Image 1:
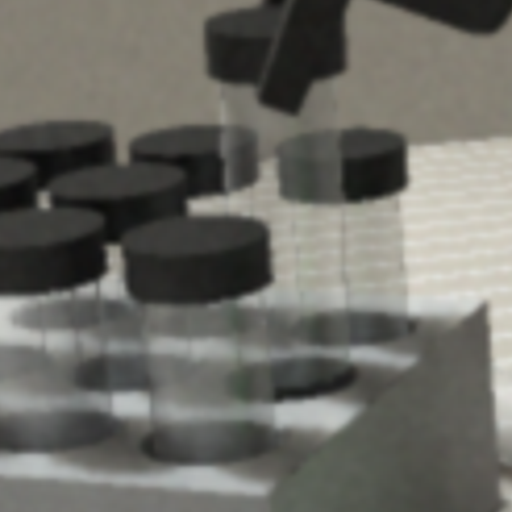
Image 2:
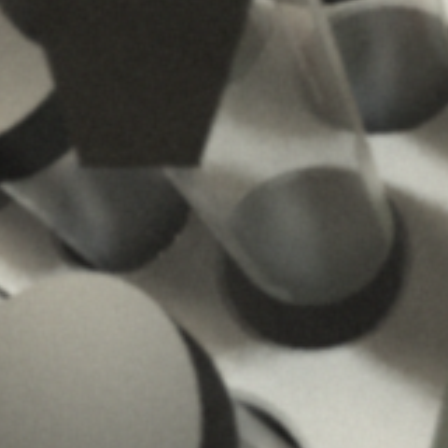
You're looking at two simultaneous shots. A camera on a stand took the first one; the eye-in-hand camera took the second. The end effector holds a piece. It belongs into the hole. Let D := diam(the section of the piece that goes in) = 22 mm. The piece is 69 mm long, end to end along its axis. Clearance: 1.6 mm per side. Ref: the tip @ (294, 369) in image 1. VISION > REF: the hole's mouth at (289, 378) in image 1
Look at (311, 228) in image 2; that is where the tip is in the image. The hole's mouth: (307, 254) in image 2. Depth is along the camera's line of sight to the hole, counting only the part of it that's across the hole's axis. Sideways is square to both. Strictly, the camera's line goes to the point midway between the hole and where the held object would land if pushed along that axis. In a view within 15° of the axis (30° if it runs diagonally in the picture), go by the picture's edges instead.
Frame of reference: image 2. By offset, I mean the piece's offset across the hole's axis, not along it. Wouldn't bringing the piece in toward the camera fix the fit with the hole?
Yes
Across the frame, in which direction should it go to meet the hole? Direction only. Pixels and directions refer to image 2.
left
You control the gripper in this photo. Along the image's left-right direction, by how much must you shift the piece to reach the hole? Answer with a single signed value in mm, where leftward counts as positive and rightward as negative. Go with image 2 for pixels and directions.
+2 mm
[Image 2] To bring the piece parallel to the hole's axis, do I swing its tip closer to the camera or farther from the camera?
closer
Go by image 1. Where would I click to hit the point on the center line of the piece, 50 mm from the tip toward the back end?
(280, 121)
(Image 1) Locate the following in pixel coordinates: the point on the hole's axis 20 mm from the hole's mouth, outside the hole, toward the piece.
(281, 280)
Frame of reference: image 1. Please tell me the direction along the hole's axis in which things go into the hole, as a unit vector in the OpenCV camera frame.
[0.05, 0.95, 0.30]
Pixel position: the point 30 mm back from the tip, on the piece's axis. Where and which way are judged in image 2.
(250, 117)
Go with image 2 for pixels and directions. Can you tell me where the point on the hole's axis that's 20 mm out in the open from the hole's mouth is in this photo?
(264, 185)
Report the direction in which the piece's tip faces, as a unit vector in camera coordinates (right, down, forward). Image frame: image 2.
[0.39, 0.58, 0.72]
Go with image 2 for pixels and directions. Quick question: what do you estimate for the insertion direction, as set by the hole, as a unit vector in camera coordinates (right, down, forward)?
[0.42, 0.60, 0.69]
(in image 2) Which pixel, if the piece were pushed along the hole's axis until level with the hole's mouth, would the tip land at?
(312, 230)
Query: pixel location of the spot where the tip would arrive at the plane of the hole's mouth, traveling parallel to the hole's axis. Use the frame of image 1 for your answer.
(294, 372)
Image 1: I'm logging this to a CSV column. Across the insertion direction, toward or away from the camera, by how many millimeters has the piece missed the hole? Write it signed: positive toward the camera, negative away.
-3
